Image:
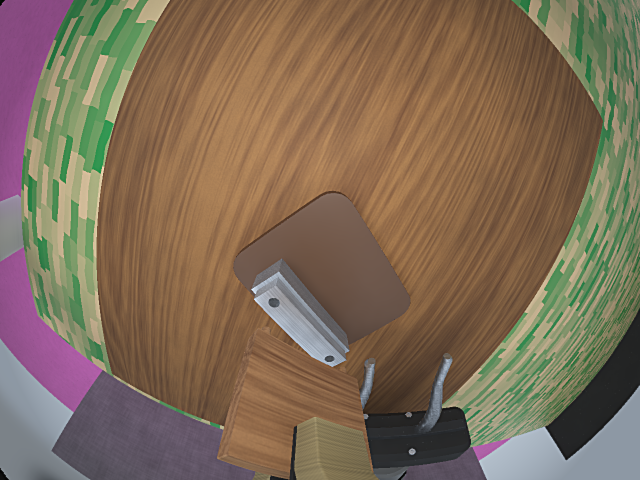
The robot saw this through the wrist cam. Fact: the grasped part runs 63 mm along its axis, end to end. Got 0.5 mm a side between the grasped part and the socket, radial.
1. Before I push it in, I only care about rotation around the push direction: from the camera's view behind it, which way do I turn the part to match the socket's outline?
Clockwise
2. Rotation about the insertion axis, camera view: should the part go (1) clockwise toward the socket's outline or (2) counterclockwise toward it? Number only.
1
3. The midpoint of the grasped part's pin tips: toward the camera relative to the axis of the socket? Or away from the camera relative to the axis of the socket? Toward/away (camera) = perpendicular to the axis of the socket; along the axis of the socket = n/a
Away
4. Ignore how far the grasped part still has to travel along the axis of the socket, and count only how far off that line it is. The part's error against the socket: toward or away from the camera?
Away
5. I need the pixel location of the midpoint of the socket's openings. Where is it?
[303, 333]
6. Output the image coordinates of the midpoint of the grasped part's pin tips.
[306, 351]
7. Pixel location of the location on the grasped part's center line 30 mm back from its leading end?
[305, 402]
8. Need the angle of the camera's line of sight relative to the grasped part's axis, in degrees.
46°
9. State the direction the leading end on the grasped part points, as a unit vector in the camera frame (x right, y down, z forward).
[-0.04, -0.34, 0.94]
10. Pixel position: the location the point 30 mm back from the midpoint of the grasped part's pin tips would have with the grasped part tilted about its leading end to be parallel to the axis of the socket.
[306, 402]
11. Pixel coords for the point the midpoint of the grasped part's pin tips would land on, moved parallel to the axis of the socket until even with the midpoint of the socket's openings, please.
[306, 342]
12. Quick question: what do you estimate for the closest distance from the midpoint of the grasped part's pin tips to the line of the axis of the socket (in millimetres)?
6.3 mm
